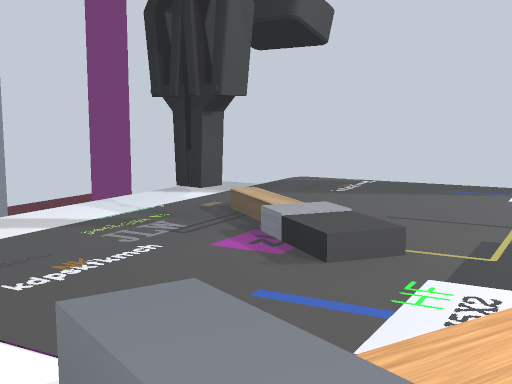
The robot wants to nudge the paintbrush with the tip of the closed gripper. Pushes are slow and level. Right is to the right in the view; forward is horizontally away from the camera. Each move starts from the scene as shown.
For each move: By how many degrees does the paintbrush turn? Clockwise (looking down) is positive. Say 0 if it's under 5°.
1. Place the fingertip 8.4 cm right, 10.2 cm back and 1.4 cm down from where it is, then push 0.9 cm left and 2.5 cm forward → 0
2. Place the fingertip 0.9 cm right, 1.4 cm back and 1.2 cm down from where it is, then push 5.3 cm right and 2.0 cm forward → 31
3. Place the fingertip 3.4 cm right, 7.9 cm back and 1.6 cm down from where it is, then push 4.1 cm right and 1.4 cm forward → -21
